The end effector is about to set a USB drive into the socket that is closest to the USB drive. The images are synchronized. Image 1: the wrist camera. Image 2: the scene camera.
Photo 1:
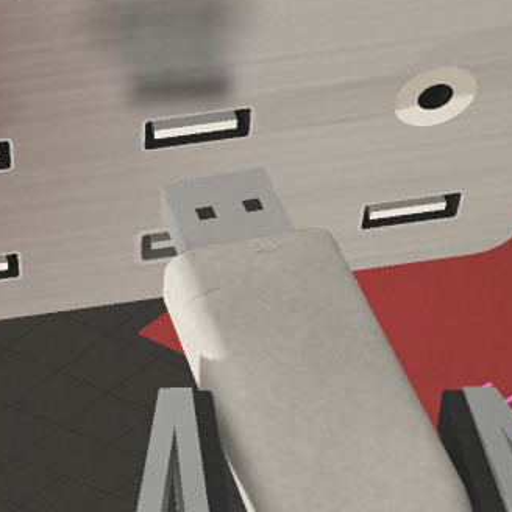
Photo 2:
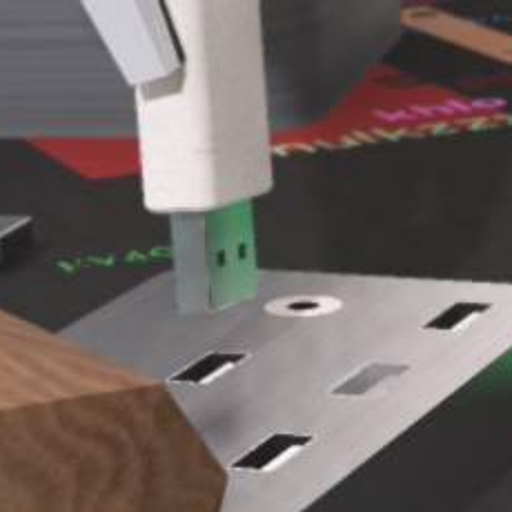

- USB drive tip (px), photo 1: [211, 188]
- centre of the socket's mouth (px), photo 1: [197, 128]
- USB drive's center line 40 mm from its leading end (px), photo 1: [345, 479]
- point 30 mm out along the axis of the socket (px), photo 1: [262, 339]
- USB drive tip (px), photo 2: [218, 304]
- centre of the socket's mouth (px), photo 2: [209, 367]
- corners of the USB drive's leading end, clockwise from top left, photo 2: [176, 313], [224, 295], [258, 295], [211, 313]
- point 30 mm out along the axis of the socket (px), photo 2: [195, 113]
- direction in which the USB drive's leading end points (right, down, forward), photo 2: [0.09, 0.97, 0.24]
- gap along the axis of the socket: 8 mm
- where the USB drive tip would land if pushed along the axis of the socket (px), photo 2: [221, 368]
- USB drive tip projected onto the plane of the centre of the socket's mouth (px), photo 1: [196, 138]
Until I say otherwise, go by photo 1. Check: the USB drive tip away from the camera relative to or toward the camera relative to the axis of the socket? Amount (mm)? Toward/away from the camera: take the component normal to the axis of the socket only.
away, 2 mm
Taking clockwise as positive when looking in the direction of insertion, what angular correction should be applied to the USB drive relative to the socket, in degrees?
-2°
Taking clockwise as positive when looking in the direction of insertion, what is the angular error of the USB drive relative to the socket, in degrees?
2°
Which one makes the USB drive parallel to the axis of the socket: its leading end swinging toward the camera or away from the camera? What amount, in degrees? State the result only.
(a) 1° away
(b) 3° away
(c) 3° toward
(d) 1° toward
c
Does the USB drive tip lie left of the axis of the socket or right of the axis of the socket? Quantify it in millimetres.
0 mm
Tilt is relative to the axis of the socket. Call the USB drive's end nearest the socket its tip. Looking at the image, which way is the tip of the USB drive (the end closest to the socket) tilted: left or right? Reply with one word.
left
